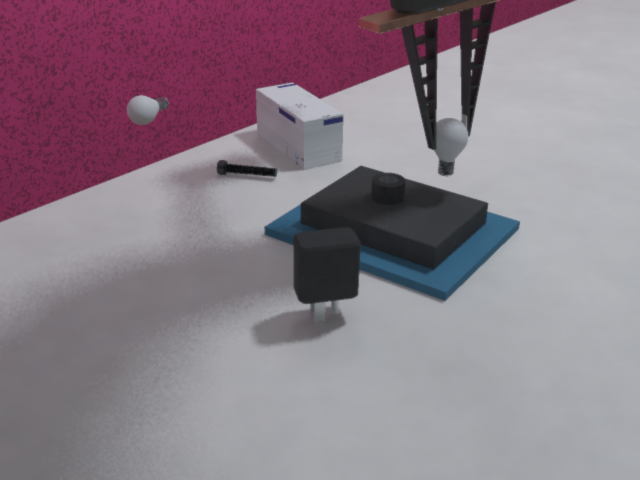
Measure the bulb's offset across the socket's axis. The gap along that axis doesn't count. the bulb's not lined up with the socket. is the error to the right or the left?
to the right
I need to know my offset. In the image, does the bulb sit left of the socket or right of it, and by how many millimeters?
Right of it, 40 mm
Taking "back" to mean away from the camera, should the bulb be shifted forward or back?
forward
